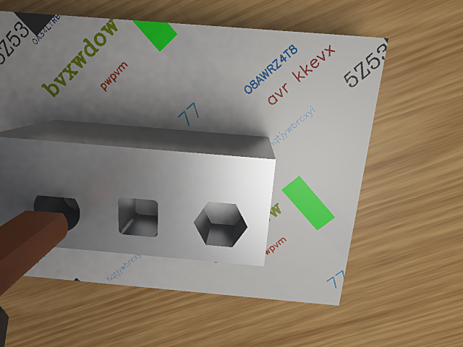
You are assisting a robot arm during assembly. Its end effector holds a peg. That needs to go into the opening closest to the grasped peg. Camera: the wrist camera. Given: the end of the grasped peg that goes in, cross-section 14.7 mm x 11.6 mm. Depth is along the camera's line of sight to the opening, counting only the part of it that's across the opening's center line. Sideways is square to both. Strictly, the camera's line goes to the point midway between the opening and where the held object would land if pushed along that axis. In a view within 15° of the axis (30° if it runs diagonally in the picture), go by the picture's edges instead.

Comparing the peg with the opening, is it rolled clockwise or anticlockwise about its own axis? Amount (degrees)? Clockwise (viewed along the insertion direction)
1° anticlockwise
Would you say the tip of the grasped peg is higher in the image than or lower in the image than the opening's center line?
Lower
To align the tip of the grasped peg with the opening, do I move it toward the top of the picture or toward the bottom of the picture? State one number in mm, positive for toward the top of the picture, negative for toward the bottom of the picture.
1
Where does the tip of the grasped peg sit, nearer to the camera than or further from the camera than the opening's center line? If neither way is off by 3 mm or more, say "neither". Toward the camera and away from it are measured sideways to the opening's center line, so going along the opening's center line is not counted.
neither
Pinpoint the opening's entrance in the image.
(56, 210)
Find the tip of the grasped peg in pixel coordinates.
(47, 222)
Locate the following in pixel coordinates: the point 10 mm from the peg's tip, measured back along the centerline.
(27, 237)
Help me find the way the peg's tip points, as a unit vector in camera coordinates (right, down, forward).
[0.05, -0.29, 0.96]
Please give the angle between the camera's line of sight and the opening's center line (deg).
37
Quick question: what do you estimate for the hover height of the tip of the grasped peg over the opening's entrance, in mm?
8
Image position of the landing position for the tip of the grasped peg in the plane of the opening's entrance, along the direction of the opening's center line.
(60, 213)
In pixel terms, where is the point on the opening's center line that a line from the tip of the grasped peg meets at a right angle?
(43, 219)
